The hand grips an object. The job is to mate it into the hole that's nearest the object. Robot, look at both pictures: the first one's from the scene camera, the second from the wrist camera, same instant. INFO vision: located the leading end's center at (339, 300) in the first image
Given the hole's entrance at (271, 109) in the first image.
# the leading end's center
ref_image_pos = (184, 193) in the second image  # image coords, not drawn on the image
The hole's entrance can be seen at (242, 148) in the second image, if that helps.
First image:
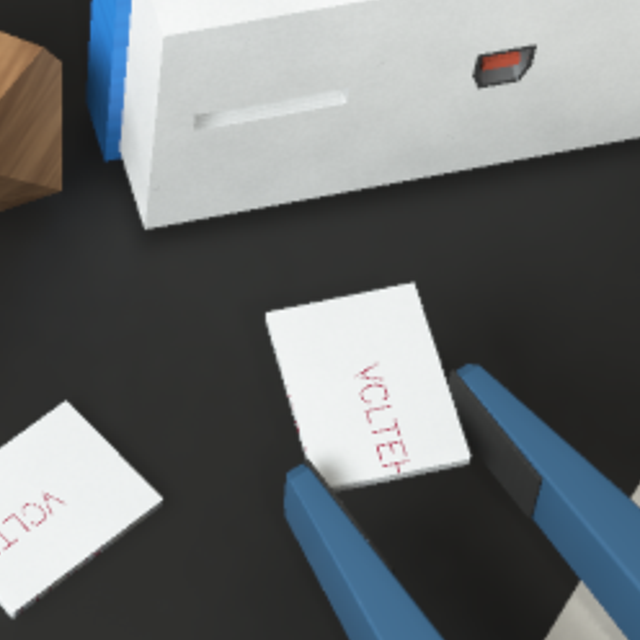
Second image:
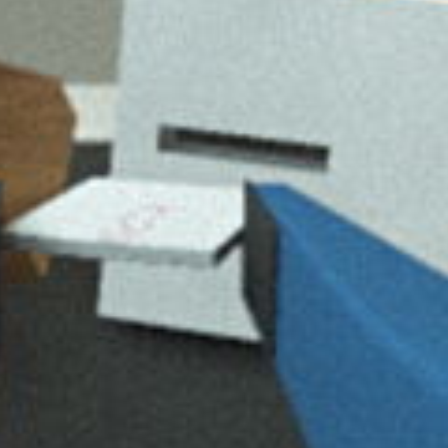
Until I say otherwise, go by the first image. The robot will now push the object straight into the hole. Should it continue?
No. Twist the object 4.0° clockwise, as seen from its rear end. Then push it straight in.
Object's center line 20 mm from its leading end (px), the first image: (373, 409)
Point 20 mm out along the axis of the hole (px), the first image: (305, 207)
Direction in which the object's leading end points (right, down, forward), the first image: [-0.21, -0.82, 0.53]
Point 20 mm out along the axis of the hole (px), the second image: (213, 169)
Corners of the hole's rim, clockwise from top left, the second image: (158, 123), (330, 146), (327, 175), (156, 152)
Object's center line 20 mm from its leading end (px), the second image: (137, 226)
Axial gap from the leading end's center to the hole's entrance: 38.1 mm
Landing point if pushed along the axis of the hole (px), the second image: (244, 151)
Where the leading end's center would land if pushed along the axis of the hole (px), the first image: (272, 110)

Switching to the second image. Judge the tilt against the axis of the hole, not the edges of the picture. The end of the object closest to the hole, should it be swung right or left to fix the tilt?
It should be swung left.

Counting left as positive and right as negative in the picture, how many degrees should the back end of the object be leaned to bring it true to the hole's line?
-1.6°

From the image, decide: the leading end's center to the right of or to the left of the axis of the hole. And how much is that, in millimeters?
0.3 mm right

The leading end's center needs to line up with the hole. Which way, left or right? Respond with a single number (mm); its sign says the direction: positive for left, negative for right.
0.3
